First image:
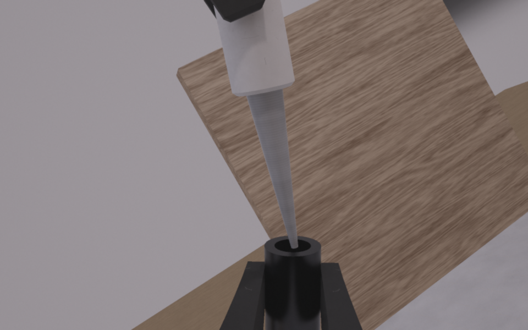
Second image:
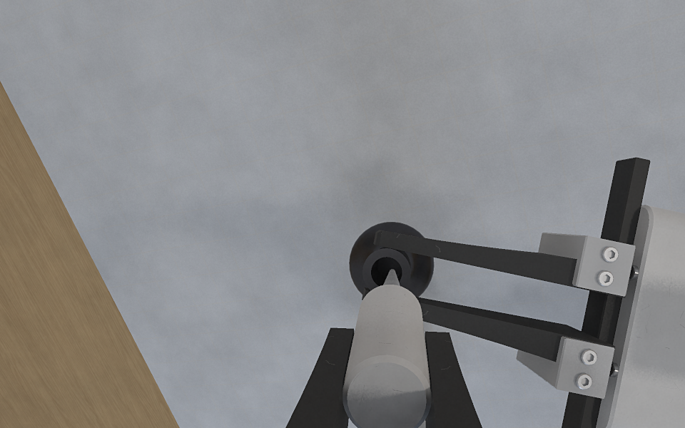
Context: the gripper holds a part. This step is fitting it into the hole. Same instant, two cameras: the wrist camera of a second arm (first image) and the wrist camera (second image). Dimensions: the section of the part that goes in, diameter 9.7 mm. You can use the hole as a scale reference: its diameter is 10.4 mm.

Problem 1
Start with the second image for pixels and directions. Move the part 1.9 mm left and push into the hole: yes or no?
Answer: No. Tilt the part's tail end 11° up in the image, pivoting on its tip. Then make that move, and slide it straight in.
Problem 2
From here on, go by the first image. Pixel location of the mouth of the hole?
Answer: (292, 245)
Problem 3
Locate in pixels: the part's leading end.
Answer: (294, 246)
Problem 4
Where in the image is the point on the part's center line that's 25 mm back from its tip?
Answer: (278, 161)
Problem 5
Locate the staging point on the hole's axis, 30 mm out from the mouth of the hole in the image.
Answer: (292, 141)
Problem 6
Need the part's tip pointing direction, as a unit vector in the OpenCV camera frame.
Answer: [0.19, 0.95, 0.24]
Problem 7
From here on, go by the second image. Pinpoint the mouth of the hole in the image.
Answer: (386, 272)
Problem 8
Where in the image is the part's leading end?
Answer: (392, 272)
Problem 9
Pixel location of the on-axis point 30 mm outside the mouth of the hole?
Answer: (382, 279)
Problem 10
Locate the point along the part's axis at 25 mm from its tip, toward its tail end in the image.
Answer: (391, 293)
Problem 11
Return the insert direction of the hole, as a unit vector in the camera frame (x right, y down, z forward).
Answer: [0.10, 0.03, 0.99]
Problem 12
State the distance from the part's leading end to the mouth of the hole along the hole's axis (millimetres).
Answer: 0.3
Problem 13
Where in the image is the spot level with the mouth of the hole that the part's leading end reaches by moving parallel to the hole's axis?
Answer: (392, 271)
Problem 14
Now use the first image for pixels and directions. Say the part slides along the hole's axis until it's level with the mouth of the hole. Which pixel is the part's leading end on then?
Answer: (294, 247)
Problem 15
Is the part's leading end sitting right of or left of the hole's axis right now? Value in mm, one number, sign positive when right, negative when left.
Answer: 0.6
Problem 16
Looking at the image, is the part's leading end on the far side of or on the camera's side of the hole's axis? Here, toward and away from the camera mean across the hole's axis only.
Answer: Camera's side
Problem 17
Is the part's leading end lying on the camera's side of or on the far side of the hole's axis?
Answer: Camera's side
